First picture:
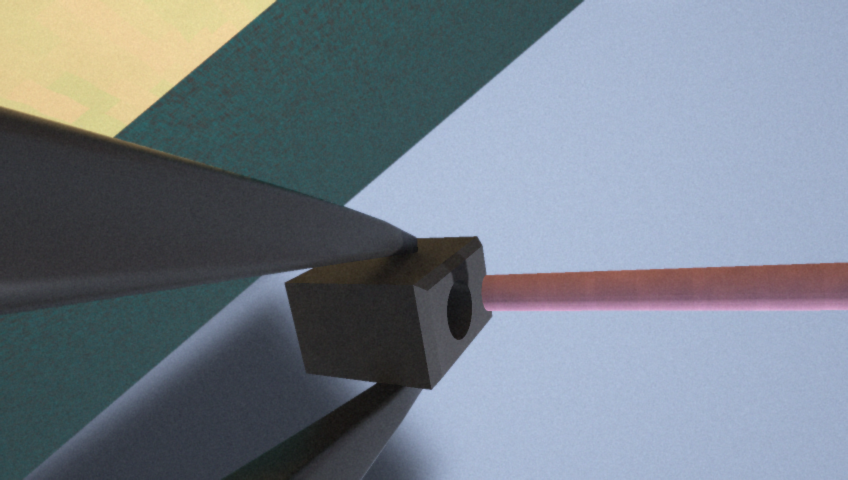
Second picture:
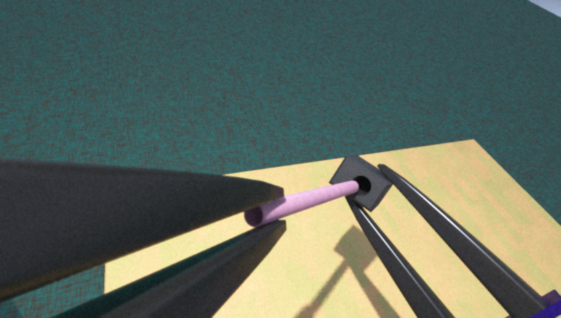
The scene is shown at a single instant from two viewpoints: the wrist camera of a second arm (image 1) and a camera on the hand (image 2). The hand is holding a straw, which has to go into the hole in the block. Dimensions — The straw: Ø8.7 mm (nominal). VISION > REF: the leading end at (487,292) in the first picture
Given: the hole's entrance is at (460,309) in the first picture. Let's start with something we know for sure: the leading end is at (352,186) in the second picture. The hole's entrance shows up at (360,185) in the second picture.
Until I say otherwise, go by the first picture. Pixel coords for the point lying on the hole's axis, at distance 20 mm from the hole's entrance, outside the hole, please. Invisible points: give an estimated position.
(541,312)
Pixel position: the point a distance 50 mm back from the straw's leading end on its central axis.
(727,288)
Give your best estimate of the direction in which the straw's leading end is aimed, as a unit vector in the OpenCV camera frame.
[-0.90, 0.06, 0.44]
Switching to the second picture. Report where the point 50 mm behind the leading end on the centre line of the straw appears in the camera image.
(328,193)
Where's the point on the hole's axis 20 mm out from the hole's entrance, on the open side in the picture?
(355,188)
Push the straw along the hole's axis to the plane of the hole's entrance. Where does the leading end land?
(354,186)
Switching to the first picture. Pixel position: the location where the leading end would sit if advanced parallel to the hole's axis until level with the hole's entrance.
(464,292)
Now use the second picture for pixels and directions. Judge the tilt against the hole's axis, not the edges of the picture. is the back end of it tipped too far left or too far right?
left
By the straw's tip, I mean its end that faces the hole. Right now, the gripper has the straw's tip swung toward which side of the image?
Right
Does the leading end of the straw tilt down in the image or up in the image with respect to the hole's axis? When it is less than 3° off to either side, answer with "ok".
ok
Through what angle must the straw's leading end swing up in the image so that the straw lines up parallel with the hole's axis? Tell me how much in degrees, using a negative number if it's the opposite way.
1
